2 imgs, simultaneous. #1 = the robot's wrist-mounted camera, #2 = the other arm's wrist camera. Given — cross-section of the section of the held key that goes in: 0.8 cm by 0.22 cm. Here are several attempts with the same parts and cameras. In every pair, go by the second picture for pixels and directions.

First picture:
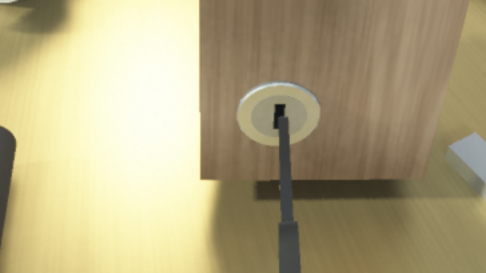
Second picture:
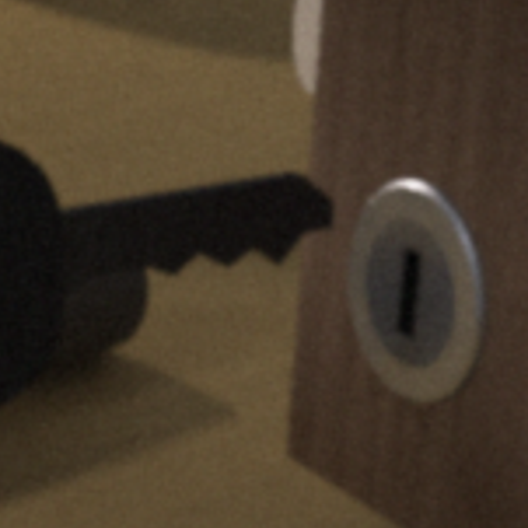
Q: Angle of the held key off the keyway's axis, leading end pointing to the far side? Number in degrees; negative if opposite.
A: 1

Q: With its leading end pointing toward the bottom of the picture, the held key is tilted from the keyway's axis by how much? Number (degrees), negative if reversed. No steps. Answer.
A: -2
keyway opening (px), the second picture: [409, 293]

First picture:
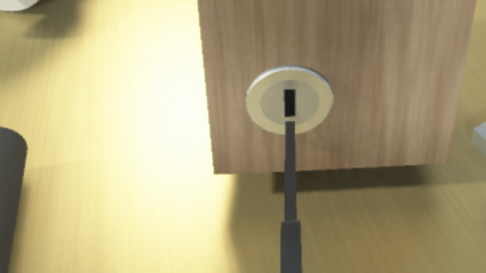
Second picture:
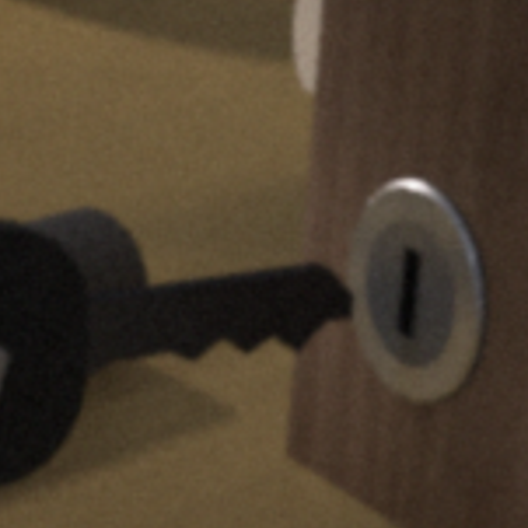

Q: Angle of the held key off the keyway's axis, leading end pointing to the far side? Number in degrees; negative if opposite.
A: 0

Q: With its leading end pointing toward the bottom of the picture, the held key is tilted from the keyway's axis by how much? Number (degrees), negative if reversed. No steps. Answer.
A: 0
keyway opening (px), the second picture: [409, 293]

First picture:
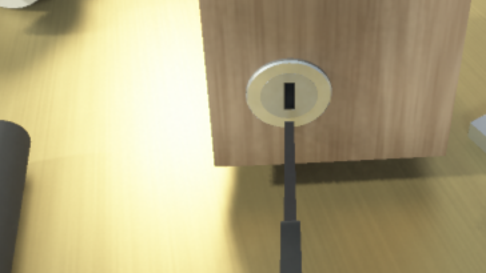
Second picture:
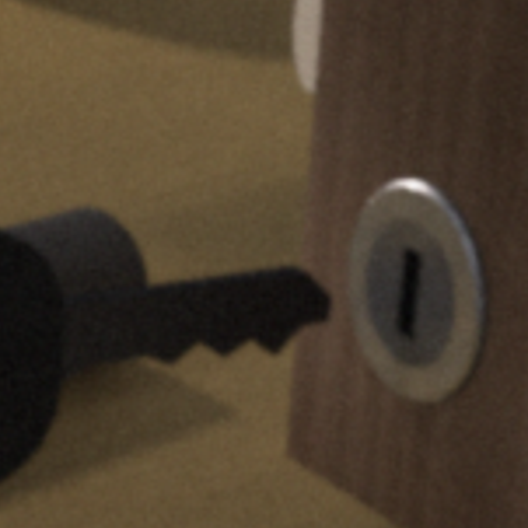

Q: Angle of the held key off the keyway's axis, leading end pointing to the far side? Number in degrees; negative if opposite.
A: 0

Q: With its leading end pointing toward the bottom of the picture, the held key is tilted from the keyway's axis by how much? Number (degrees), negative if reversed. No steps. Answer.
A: 0
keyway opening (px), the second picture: [409, 293]

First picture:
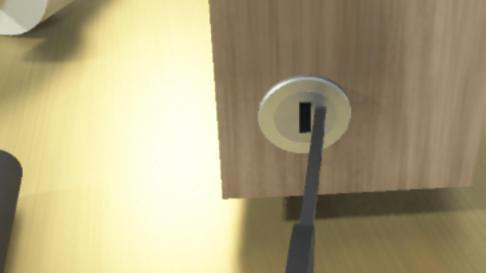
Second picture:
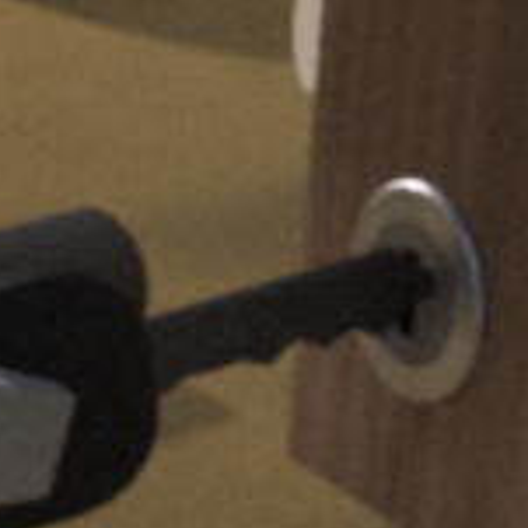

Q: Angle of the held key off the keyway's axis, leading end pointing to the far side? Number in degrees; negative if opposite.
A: -13

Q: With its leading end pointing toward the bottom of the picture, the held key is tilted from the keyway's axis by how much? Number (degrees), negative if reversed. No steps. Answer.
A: -8
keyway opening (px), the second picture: [409, 293]
